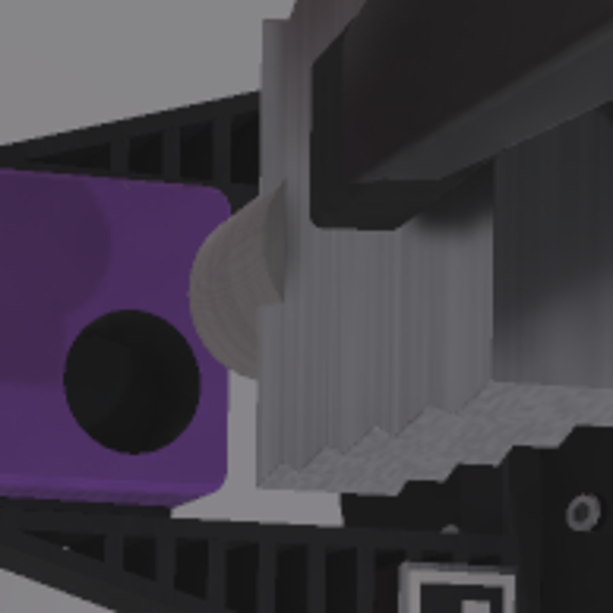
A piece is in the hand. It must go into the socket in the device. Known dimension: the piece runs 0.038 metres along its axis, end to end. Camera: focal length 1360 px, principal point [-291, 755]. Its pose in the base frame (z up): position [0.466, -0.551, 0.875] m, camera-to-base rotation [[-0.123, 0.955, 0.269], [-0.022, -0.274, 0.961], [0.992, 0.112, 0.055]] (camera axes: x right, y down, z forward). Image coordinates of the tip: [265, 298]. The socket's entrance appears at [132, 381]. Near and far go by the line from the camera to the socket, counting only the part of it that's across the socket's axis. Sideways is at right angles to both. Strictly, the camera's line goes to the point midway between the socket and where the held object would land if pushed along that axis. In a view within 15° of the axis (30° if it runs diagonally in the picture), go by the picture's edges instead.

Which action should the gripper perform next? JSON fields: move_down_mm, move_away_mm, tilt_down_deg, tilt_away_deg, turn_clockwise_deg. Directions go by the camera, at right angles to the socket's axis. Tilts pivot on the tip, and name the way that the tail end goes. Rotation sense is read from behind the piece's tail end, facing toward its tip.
{"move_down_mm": 0.1, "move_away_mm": -0.1, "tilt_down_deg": 0, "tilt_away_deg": 0, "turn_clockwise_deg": 0}
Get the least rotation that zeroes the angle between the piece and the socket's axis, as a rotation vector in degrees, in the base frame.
[0, 0, 0]
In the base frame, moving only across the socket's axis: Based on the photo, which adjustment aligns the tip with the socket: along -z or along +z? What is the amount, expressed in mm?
0 mm
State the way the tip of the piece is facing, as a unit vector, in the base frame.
[0.29, 0.95, -0.09]
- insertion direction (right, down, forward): [-0.15, 0.01, 0.99]
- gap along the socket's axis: 27 mm
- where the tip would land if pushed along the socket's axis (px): [132, 380]
